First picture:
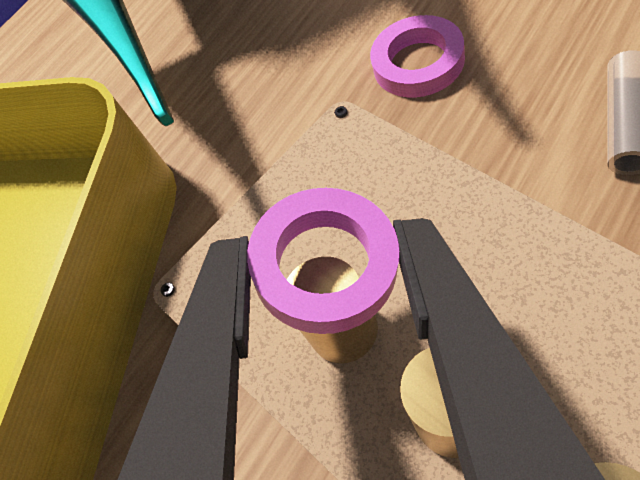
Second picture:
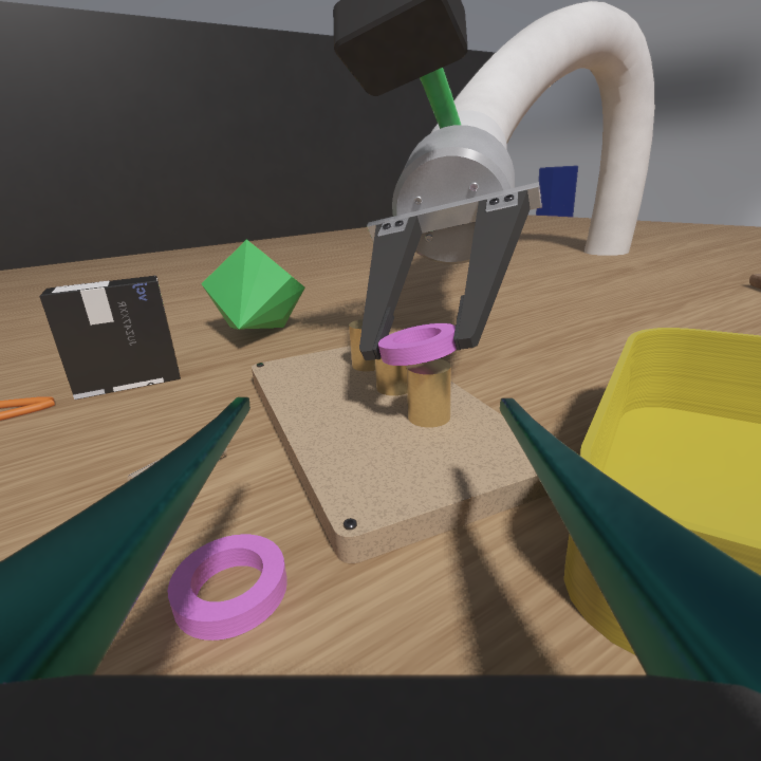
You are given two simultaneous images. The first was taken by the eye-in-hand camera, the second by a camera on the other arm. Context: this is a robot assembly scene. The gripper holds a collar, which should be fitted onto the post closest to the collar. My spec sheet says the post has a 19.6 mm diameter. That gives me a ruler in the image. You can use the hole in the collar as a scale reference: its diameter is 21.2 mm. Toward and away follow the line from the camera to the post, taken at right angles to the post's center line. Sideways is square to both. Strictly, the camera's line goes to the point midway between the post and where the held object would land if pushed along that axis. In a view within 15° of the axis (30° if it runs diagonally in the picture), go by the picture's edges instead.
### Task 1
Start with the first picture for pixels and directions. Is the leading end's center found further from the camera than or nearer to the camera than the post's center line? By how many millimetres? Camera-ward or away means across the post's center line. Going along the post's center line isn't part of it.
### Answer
further, 2 mm
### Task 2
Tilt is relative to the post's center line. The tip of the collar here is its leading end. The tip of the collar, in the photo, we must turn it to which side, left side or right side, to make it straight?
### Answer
right
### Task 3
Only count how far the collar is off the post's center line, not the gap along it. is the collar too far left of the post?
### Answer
no
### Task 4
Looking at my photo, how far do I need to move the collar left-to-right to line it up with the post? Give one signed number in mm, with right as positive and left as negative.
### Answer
-4 mm
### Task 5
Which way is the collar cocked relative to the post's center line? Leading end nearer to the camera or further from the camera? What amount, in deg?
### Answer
further, 5°
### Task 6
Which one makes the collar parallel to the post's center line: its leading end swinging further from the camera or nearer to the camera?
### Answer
nearer
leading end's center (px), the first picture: [324, 265]
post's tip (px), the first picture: [321, 292]
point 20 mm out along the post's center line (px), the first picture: [298, 254]
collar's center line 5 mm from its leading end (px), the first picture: [323, 255]
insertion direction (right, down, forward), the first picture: [0.24, 0.48, 0.84]
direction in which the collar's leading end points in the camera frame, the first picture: [0.06, 0.49, 0.87]
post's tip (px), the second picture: [428, 366]
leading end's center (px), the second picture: [420, 351]
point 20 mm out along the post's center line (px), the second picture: [428, 322]
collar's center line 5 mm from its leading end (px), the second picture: [418, 340]
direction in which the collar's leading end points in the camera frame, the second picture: [0.22, 0.92, 0.31]
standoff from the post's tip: 7 mm
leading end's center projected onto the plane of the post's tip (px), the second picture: [420, 367]
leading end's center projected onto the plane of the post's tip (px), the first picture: [331, 279]
